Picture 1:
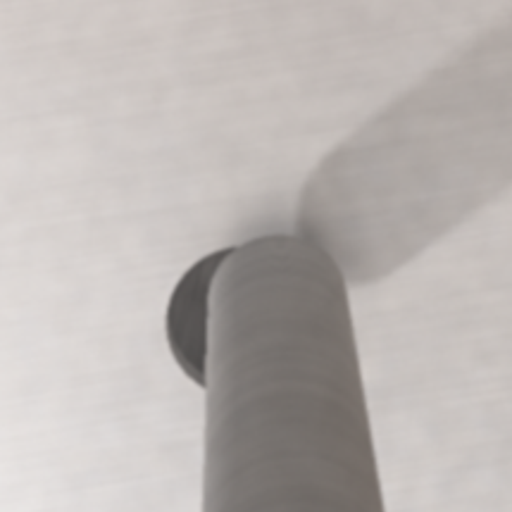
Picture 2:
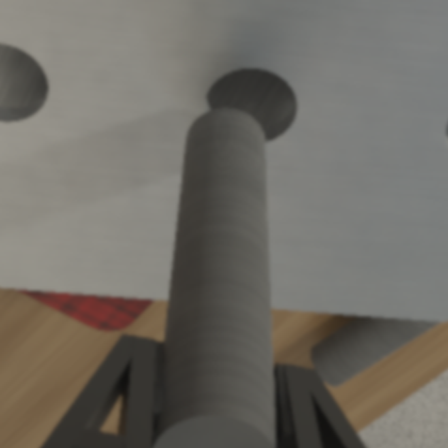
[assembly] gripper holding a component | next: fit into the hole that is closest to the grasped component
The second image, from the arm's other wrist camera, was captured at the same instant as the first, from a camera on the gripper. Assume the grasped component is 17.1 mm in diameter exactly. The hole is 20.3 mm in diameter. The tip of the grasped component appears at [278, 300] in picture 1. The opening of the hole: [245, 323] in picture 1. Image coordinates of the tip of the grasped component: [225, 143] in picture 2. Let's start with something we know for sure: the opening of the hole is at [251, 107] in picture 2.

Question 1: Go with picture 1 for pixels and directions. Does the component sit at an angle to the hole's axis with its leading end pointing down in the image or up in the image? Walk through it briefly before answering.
Leading end at [278, 300]
50 mm back along its center line: [291, 494]
If it were straight, that would be at [279, 435]
The difference has a component of 60.5 px down in the image
At about 10.01 px/mm, that's 60.5 / 10.01 = 6.0 mm
Its tail end leans asin(6.0 / 50) = 7° that way, so its leading end points up in the image
Answer: up

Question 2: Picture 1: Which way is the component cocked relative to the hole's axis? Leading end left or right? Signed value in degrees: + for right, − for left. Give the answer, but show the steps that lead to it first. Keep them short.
Leading end at [278, 300]
50 mm back along its center line: [291, 494]
If it were straight, that would be at [279, 435]
The difference has a component of 11.0 px right
At about 10.51 px/mm, that's 11.0 / 10.51 = 1.0 mm
Its tail end leans asin(1.0 / 50) = 1° that way, so its leading end points left
Answer: -1

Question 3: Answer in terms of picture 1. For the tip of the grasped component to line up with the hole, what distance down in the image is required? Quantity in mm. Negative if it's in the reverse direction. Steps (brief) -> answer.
Leading end at [278, 300], hole at [245, 323]
Gap along the axis ≈ 8.1 mm
Pushed straight in, it lands at [277, 283]
Its miss has a component of 38.7 px up in the image
Scale that way ≈ 7.6 px/mm
Offset = 38.7 / 7.6 = 5.1 mm
Answer: 5.1
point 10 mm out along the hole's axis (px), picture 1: [244, 345]
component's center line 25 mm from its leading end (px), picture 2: [223, 208]
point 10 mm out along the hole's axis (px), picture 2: [250, 134]
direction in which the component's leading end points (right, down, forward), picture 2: [-0.03, -0.46, 0.89]
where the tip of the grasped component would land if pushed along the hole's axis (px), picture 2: [226, 121]

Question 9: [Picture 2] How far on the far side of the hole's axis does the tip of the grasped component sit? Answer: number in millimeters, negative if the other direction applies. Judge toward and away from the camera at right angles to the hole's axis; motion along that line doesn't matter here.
4.0

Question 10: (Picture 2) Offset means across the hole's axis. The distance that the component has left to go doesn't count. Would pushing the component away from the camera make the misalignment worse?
Yes
